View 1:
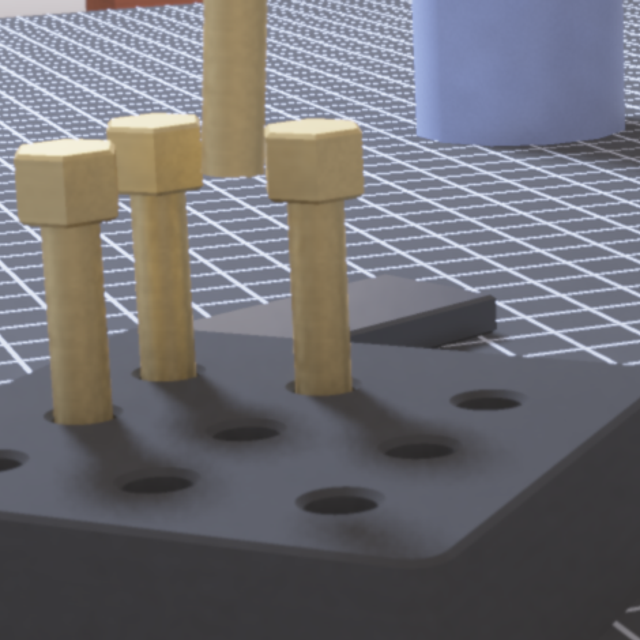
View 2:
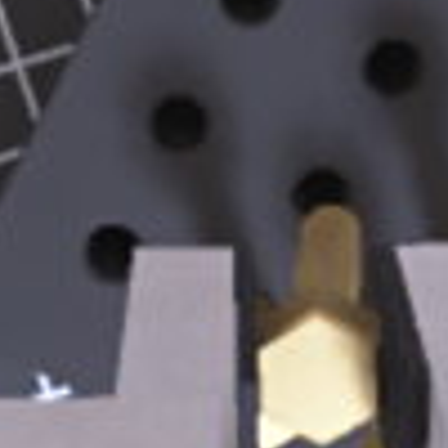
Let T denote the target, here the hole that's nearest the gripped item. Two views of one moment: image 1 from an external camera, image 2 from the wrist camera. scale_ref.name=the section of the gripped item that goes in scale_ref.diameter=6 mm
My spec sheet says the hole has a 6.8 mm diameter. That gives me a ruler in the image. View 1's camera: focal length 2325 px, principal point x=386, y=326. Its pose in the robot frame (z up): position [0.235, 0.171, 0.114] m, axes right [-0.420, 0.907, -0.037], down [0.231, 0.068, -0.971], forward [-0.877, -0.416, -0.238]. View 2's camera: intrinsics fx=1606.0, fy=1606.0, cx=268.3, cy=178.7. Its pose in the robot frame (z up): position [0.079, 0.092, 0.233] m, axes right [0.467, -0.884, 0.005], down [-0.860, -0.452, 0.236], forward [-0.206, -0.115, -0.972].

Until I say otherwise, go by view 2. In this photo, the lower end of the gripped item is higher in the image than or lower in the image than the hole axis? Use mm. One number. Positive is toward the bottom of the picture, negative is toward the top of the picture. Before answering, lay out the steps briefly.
Tip at x=331, y=233, hole at x=322, y=198
Gap along the axis ≈ 26.3 mm
Pushed straight in, it lands at x=321, y=173
Its miss has a component of 25.0 px toward the top of the picture
Scale that way ≈ 8.27 px/mm
Offset = 25.0 / 8.27 = 3.0 mm
Final answer: -3.0
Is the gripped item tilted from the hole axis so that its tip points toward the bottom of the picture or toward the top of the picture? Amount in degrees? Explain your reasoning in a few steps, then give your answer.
Tip at x=331, y=233
30 mm back along its center line: x=322, y=338
If it were straight, that would be at x=347, y=331
The difference has a component of 7.5 px toward the bottom of the picture
At about 11.41 px/mm, that's 7.5 / 11.41 = 0.7 mm
Its rear end leans asin(0.7 / 30) = 1° that way, so its tip points toward the top of the picture
Final answer: Up, 1°
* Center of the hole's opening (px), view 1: x=245, y=429
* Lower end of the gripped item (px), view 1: x=232, y=173
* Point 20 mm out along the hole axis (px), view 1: x=235, y=232
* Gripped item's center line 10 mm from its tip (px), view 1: x=234, y=68
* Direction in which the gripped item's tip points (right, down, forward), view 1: [-0.03, 0.98, 0.21]
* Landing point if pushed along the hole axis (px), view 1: x=246, y=438
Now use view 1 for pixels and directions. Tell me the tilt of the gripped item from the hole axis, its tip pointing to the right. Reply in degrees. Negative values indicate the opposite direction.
-4
